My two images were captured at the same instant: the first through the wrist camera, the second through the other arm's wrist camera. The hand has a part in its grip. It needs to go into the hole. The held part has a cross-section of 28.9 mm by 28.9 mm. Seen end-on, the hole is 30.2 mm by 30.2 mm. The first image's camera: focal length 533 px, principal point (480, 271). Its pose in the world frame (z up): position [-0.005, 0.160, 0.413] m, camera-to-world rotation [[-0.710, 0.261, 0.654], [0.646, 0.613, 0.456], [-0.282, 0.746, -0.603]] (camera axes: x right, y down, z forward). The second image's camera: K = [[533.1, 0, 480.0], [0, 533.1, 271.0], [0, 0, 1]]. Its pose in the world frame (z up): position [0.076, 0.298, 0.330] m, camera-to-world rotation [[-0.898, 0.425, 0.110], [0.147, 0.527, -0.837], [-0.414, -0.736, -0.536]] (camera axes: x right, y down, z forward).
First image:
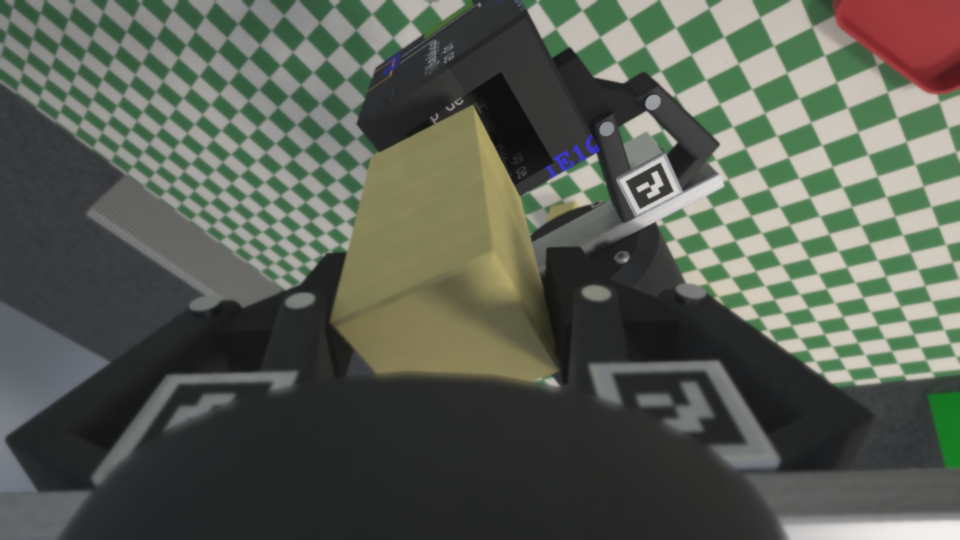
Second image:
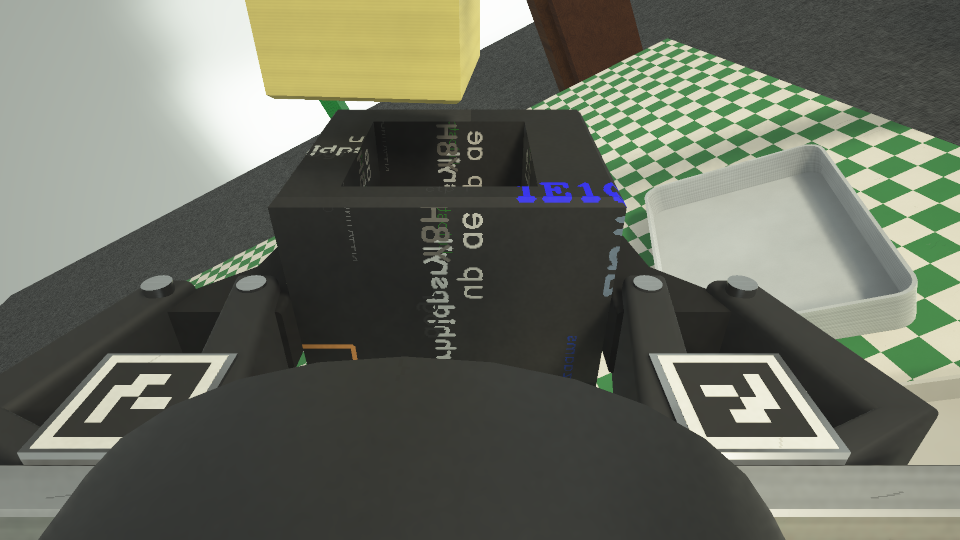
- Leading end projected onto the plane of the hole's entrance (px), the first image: (447, 158)
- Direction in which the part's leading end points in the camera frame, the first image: [-0.06, -0.59, 0.80]
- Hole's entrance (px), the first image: (481, 148)
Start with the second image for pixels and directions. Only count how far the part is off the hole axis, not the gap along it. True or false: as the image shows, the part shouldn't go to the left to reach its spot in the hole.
True
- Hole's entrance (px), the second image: (444, 149)
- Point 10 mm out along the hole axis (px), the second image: (442, 92)
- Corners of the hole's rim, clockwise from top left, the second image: (373, 121), (524, 121), (537, 186), (340, 186)
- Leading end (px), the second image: (386, 77)
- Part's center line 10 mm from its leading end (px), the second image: (380, 11)
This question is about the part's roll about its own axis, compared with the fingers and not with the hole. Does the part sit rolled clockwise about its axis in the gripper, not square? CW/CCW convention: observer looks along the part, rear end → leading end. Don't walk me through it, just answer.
No
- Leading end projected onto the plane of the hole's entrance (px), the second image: (392, 144)
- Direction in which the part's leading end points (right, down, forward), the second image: [0.00, 0.83, 0.56]
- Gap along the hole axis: 11.7 mm
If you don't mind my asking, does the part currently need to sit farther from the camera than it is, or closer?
closer
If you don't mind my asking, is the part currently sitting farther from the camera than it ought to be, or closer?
farther
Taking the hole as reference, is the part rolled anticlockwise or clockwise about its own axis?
Clockwise
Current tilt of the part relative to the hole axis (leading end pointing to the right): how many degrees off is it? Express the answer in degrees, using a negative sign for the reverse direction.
0
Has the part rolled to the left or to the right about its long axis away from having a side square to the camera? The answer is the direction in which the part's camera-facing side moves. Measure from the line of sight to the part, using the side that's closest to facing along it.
Left
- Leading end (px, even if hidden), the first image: (448, 177)
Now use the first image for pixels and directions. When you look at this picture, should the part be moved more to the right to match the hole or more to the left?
right
